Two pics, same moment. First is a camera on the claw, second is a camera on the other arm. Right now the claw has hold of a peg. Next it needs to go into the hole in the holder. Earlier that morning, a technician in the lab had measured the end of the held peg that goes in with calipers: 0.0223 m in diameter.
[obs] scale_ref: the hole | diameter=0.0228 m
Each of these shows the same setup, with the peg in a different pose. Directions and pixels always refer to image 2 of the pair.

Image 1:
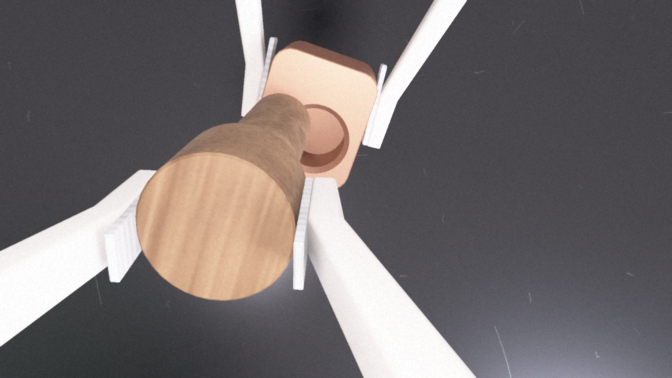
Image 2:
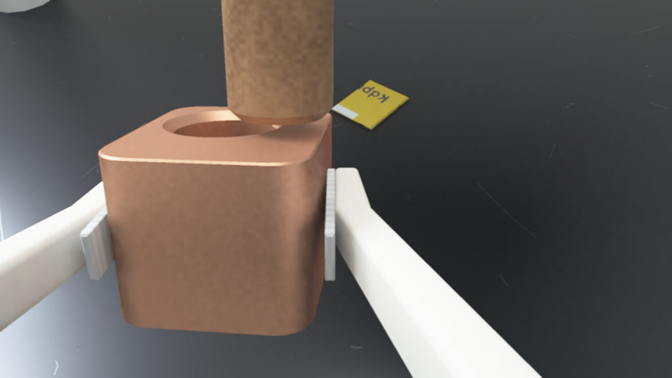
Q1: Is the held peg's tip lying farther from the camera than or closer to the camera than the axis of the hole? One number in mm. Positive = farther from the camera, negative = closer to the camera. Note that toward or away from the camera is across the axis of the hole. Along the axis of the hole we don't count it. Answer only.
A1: -5.9

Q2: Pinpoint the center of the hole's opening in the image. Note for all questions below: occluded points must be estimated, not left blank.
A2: [225, 122]

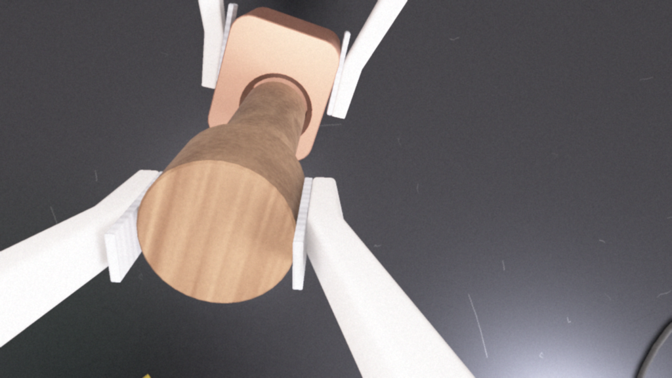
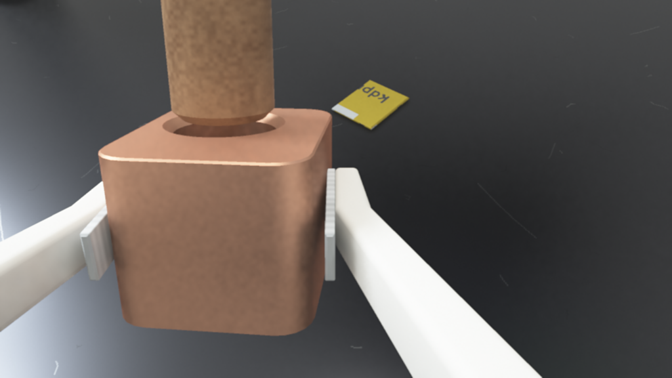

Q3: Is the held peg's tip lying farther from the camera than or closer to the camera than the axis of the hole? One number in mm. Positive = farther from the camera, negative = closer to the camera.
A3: 0.0

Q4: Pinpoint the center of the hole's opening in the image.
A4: [225, 122]

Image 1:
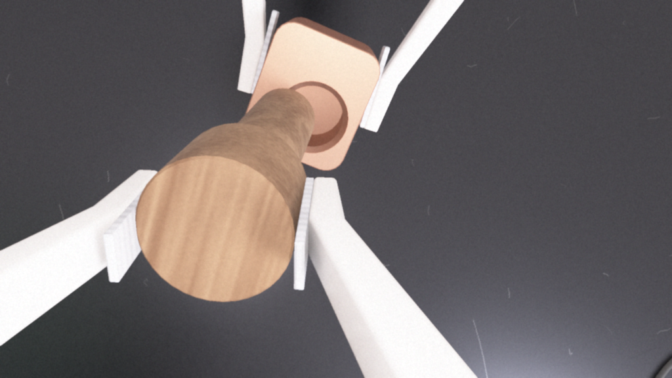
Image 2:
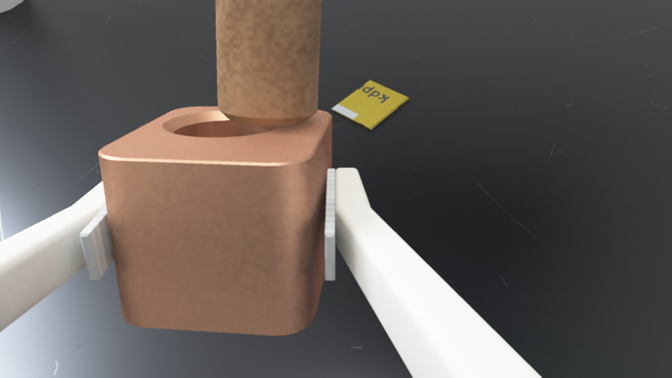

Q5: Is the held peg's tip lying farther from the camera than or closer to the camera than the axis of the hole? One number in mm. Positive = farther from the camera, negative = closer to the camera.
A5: 1.0

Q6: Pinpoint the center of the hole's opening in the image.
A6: [225, 122]
